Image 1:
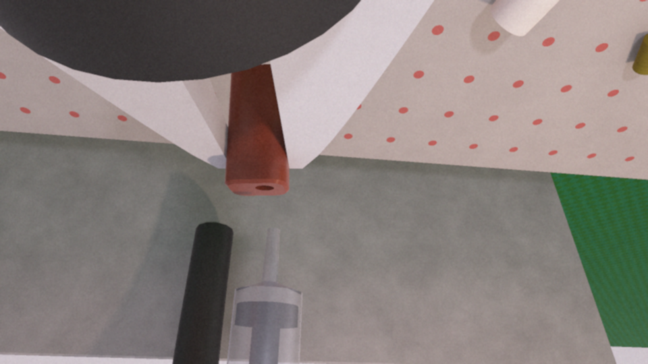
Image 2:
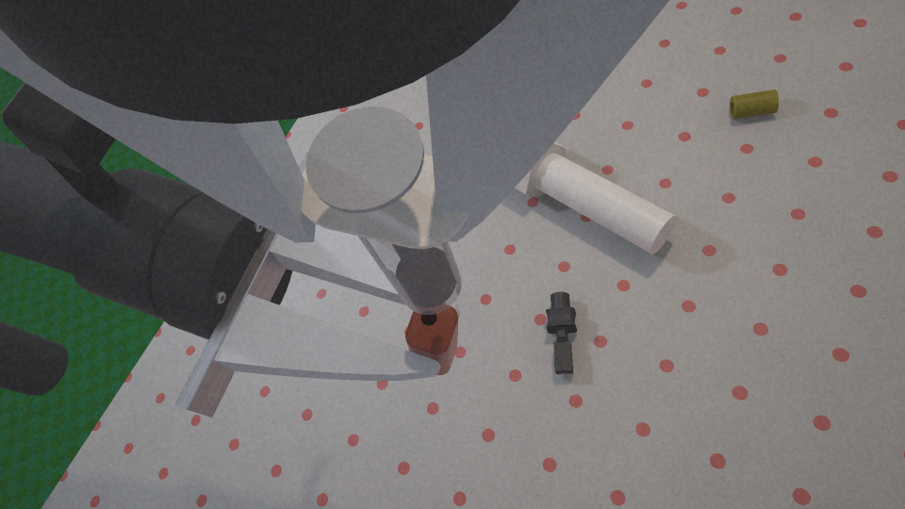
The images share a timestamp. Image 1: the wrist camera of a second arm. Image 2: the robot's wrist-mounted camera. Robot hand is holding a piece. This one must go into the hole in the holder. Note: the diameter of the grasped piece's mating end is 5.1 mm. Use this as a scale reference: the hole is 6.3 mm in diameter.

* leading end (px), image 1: [273, 229]
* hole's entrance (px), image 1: [264, 188]
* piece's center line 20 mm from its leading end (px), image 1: [269, 289]
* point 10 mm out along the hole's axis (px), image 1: [263, 217]
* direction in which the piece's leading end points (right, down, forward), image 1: [0.03, -0.92, 0.39]
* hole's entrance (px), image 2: [428, 317]
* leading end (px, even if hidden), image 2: [440, 303]
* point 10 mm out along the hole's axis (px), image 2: [427, 310]
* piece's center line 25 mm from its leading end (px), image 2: [427, 279]
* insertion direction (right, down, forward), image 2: [0.02, 0.37, 0.93]
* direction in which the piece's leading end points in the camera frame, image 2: [0.16, 0.38, 0.91]
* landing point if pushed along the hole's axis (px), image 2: [441, 314]
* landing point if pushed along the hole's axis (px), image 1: [274, 191]
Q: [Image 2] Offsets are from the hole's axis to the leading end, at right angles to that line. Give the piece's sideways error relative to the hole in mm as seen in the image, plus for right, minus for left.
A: +5 mm
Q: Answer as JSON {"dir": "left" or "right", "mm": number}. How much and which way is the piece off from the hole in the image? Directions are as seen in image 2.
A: {"dir": "right", "mm": 5}
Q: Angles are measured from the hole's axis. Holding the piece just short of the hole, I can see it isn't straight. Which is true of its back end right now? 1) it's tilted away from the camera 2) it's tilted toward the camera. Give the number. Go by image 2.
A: 1
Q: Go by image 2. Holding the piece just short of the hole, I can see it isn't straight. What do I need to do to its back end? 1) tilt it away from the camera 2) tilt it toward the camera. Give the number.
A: 2
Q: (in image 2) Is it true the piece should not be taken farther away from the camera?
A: Yes
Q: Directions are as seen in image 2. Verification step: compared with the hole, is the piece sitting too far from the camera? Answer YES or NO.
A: YES
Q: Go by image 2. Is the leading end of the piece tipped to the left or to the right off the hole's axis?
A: right
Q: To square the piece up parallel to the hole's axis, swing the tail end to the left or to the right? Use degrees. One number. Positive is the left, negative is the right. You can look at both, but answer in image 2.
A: -8
